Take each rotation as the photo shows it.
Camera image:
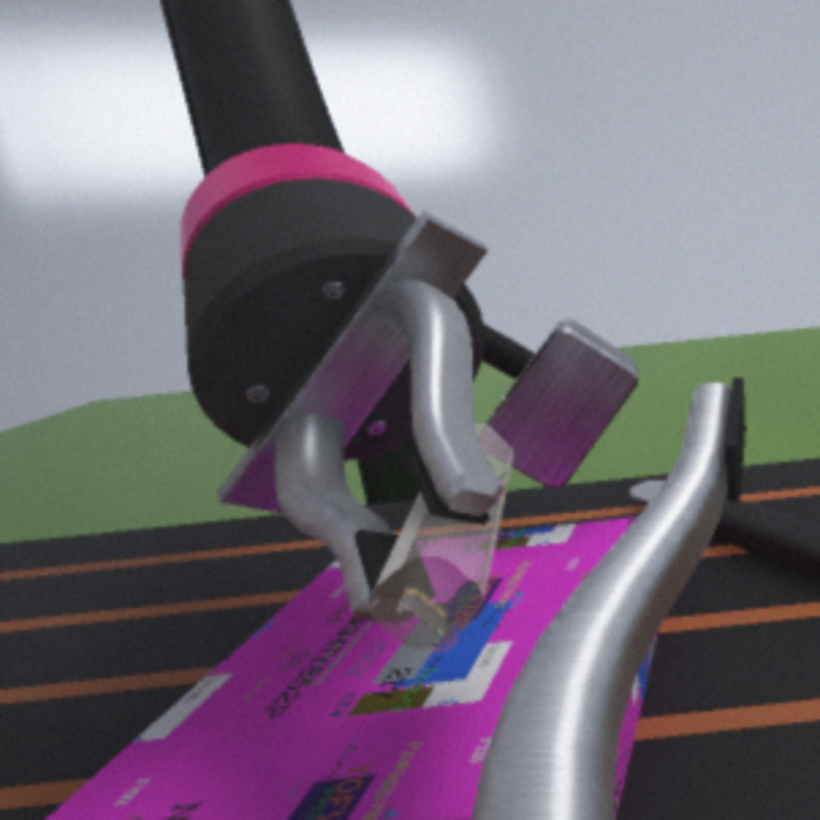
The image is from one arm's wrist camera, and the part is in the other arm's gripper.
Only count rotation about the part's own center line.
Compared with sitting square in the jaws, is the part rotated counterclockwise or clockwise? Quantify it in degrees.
clockwise, 16°

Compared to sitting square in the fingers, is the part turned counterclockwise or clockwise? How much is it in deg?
clockwise, 16°
